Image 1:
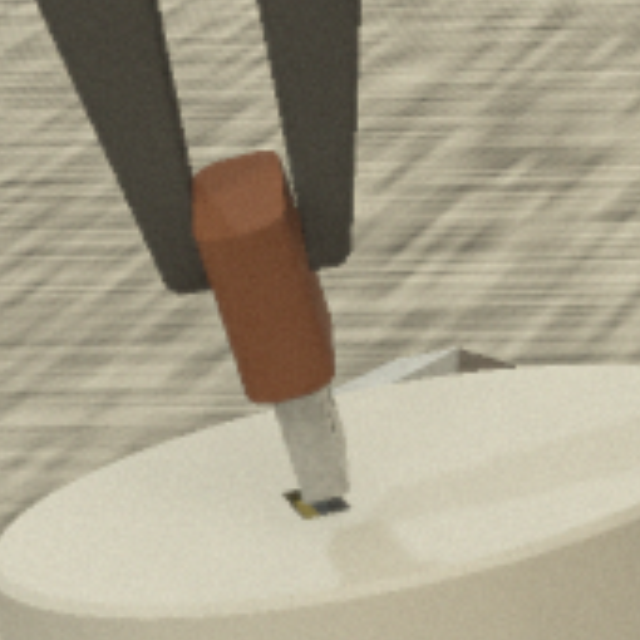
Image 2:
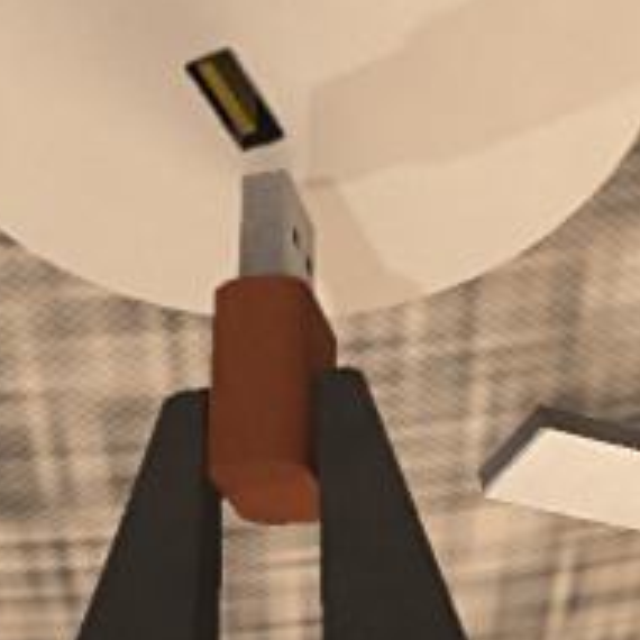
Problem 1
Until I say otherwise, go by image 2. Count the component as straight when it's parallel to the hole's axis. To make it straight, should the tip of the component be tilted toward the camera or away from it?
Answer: The tip should be tilted 15° away from the camera.
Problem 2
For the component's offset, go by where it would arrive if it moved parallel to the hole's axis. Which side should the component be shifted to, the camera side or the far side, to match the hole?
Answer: The camera side, 8.4 mm.
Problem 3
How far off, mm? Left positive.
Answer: -4.3 mm
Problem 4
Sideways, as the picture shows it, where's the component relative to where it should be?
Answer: Too far right
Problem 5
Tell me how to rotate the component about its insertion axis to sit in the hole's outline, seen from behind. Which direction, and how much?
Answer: Counterclockwise, 13 degrees
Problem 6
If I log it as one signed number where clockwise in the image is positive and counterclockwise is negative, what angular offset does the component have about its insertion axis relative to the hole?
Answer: 13°
